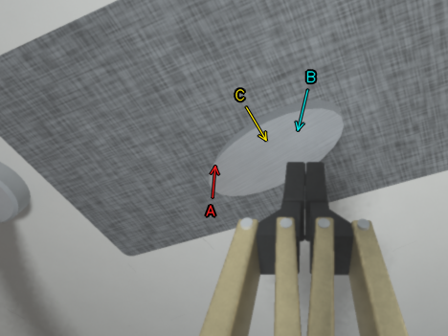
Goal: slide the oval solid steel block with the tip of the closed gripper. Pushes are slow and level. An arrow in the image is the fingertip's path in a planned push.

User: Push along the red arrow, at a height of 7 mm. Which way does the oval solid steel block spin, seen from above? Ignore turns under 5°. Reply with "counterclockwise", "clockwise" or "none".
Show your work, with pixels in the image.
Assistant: The push goes from [212, 197] to [215, 166].
In the image, it goes mostly up.
The center of mass is at [273, 151].
The push's line passes left of the center of mass.
Pushing up, left of the center of mass, turns it clockwise.
Answer: clockwise
